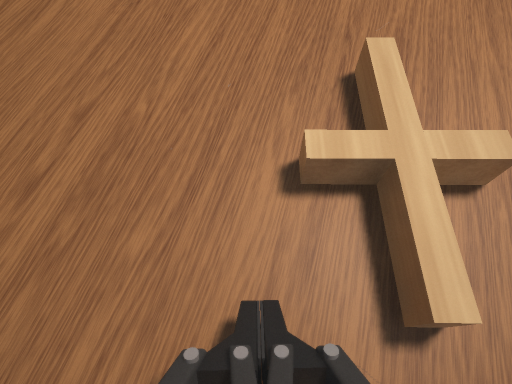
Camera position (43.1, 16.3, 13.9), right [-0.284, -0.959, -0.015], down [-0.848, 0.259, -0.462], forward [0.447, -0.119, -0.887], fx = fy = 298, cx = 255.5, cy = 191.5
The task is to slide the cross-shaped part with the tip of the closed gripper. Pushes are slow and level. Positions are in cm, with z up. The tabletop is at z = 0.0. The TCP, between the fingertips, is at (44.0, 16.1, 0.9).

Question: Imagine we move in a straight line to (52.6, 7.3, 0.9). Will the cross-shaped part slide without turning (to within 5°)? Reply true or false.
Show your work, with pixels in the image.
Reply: The push goes from (260, 321) to (364, 114).
In the image, it goes mostly up.
The center of mass is at (398, 158). Projected to the push's height, it's at (395, 162).
The push's line passes left of the center of mass.
Pushing up, left of the center of mass, turns it clockwise.
Answer: false
